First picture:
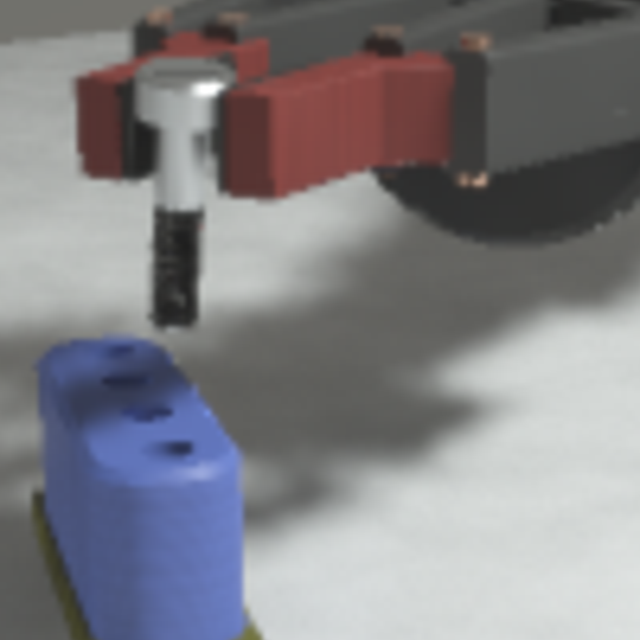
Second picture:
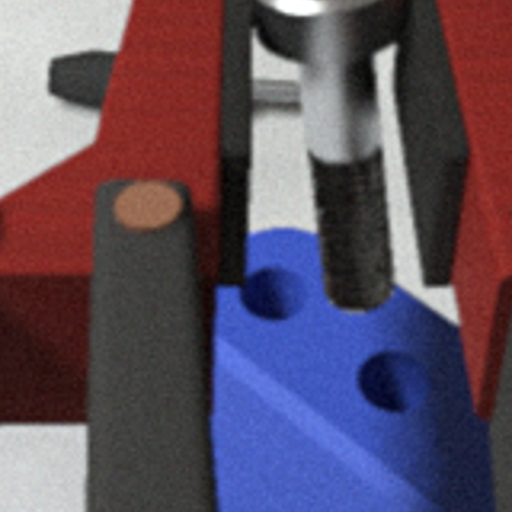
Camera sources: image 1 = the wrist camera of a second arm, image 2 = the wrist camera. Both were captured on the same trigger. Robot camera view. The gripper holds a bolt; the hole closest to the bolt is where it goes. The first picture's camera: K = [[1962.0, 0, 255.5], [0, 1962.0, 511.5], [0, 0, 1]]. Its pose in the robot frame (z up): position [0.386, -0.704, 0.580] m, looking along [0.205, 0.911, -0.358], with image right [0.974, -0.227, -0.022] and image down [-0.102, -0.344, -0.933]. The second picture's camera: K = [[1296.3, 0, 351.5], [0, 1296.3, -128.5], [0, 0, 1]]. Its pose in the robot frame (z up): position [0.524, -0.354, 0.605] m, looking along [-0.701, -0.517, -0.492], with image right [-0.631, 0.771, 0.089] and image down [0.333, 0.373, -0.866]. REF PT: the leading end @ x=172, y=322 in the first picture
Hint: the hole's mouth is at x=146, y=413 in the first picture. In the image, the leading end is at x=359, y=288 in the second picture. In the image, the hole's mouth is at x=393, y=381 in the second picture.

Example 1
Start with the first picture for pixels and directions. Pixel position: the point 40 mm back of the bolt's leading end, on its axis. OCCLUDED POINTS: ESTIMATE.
x=186, y=75

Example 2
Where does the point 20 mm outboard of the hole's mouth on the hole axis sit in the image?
x=141, y=292

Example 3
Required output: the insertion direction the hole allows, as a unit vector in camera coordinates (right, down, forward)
[0.02, 0.93, 0.36]

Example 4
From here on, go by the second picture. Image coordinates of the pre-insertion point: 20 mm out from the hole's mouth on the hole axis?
x=413, y=255

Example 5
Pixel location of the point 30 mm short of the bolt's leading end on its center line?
x=335, y=57

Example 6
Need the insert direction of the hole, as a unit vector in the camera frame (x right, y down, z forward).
[-0.09, 0.87, 0.49]

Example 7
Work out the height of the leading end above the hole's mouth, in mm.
16 mm

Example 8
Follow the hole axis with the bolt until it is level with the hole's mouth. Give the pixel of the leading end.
x=347, y=385

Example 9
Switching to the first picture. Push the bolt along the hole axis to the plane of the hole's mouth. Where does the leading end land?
x=176, y=417

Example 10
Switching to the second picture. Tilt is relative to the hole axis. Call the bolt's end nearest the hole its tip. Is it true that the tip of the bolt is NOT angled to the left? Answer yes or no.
yes

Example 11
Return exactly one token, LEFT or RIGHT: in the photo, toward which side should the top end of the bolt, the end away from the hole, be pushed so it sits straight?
RIGHT

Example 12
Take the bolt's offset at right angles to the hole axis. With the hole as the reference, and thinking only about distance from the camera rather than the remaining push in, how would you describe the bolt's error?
Closer to the camera than the target

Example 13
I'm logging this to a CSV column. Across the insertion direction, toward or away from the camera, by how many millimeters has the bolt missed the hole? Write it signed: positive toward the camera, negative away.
2

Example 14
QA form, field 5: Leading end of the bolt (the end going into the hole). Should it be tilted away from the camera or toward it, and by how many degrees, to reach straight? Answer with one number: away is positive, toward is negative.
2°

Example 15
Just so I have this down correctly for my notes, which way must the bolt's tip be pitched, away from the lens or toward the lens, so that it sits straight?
Away
